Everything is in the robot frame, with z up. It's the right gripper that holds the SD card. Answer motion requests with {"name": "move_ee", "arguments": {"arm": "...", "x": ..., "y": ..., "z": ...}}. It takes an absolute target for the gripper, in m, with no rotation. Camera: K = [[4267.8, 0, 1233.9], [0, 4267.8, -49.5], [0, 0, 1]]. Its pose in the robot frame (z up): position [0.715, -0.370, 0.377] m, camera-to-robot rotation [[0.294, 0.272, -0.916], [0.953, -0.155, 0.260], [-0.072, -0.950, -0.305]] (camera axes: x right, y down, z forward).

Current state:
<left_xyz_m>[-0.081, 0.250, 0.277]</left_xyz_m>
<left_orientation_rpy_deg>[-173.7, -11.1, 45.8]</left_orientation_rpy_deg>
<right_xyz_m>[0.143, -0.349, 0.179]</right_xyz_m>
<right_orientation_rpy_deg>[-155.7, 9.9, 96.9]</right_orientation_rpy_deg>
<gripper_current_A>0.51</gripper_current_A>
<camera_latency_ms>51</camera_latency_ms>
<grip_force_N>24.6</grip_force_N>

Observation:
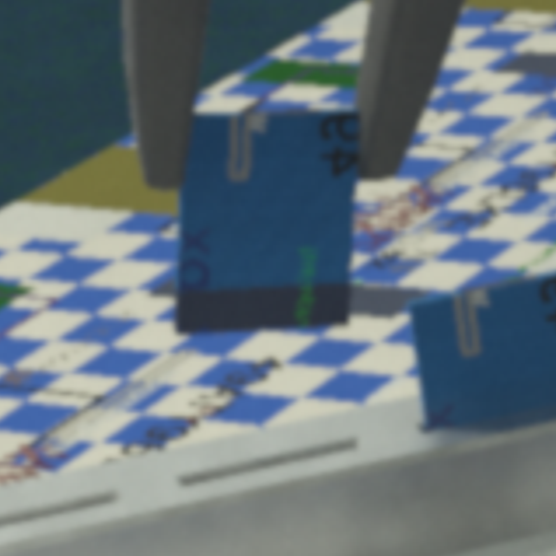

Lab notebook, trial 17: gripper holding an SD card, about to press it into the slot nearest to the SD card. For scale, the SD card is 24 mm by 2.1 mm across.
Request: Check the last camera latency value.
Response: 51 ms
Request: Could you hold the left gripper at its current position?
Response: {"name": "move_ee", "arguments": {"arm": "left", "x": -0.081, "y": 0.250, "z": 0.277}}
